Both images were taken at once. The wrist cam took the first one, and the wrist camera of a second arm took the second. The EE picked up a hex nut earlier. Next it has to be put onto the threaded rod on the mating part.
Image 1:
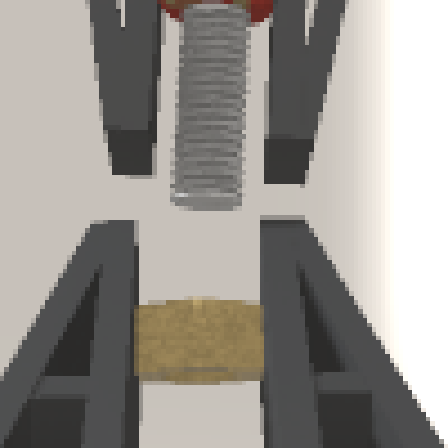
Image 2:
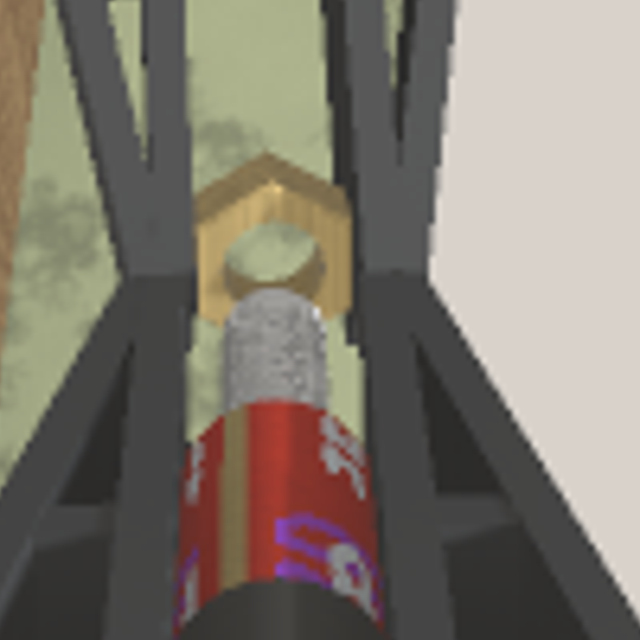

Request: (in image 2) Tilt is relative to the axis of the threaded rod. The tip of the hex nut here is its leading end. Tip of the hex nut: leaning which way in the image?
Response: Right

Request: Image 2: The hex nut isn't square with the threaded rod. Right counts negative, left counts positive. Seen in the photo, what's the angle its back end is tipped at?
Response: 4°
